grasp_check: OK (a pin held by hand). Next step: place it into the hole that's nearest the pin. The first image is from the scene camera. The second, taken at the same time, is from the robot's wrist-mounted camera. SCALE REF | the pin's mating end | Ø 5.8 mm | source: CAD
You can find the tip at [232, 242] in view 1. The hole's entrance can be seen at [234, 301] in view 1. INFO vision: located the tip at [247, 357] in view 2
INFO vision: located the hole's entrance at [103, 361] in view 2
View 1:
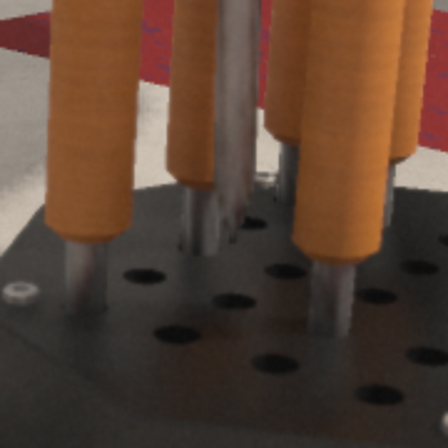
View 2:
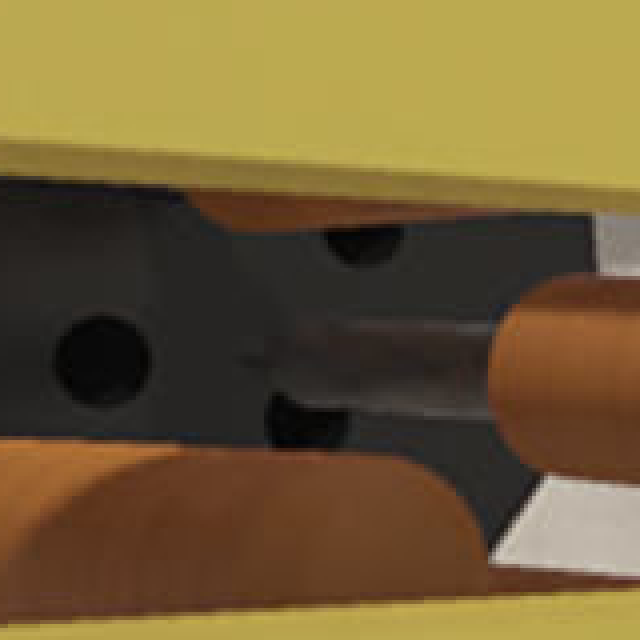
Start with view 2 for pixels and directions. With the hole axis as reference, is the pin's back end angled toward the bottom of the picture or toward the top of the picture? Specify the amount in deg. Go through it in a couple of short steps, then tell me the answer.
Tip at [247, 357]
30 mm back along its center line: [500, 372]
If it were straight, that would be at [490, 355]
The difference has a component of 17.4 px toward the bottom of the picture
At about 16.65 px/mm, that's 17.4 / 16.65 = 1.0 mm
Its back end leans asin(1.0 / 30) = 2° that way, so its tip points toward the top of the picture
Answer: 2 deg down
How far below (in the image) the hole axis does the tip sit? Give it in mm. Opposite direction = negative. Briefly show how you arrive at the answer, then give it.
Tip at [247, 357], hole at [103, 361]
Gap along the axis ≈ 10.7 mm
Pushed straight in, it lands at [174, 358]
Its miss has a component of 2.8 px toward the top of the picture
Scale that way ≈ 14.25 px/mm
Offset = 2.8 / 14.25 = 0.2 mm
Answer: -0.2
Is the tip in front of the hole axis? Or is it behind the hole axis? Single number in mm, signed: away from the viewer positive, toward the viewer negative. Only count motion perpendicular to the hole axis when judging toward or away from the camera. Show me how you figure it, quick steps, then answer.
View 2: tip at [247, 357], hole at [103, 361]
View 1: tip at [232, 242], hole at [234, 301]
Let g be the gap along the axis, d the offset away from view 2's camera, and s the offset downward in view 2
s ≈ -0.2 mm
In view 2 it looks 8.7 mm out along the axis: 0.4 g + 0.92 d = 8.7
In view 1 it looks 8.1 mm out along the axis: 0.93 g - 0.37 d + 0.08 s = 8.1
Solving: g = 10.6 mm, d = 4.8 mm
Answer: 4.8
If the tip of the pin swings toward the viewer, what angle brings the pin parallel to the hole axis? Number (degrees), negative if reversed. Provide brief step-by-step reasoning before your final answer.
If it were straight, the pin would be seen about 26° from end-on
It's seen about 27° from end-on
Its back end leans 27 - 26 = 1° away from the viewer, so its tip points toward the viewer
Answer: -1
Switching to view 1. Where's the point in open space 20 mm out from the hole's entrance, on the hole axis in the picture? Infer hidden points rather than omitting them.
[243, 169]
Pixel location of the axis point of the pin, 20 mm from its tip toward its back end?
[236, 104]
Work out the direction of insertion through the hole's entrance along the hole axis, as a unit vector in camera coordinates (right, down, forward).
[-0.08, 0.95, 0.32]
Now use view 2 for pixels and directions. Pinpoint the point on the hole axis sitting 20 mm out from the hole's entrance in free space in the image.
[242, 360]
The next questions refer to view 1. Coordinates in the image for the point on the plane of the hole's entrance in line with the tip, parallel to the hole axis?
[227, 313]
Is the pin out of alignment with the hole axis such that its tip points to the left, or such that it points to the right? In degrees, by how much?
2 deg right
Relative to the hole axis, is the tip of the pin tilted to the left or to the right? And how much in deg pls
2 deg right
